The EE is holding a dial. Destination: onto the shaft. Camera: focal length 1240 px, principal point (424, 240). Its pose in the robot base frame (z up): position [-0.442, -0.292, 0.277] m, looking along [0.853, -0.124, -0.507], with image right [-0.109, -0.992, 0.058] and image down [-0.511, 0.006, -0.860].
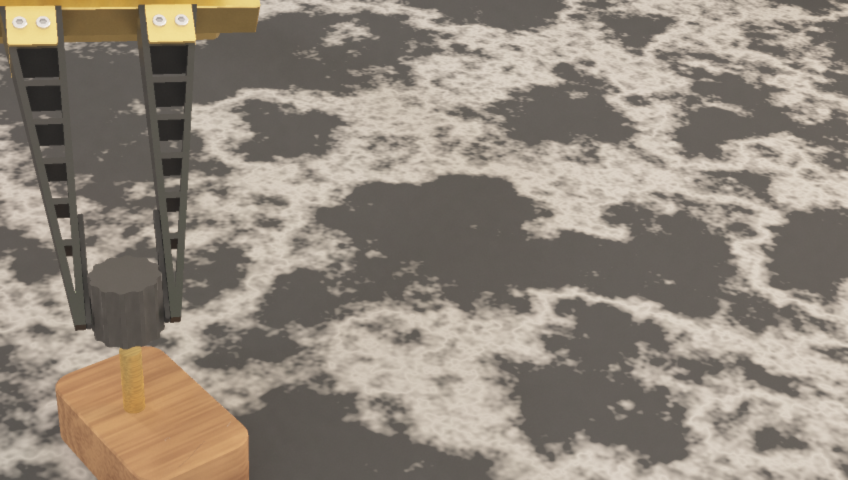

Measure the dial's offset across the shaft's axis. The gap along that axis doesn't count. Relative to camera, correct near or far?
Near

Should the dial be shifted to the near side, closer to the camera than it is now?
Yes

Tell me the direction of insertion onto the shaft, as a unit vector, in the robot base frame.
[0.00, 0.00, -1.00]

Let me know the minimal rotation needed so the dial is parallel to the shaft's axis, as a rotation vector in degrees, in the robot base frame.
[0, 0, 0]

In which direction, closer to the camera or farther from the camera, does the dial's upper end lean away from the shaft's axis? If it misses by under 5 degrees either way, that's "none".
none

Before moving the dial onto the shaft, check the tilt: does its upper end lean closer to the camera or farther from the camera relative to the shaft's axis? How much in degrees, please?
0 degrees

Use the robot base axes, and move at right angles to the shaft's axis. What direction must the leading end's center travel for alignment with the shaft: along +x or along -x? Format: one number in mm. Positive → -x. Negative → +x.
2
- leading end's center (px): (128, 328)
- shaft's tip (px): (130, 350)
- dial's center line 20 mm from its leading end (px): (124, 278)
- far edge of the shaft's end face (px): (129, 343)
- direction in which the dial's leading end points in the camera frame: [-0.06, 0.86, 0.51]
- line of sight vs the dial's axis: 56 degrees

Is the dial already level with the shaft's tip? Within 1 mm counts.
no
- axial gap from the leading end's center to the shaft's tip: 8 mm
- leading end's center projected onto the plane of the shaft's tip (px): (130, 347)
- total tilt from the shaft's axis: 0 degrees
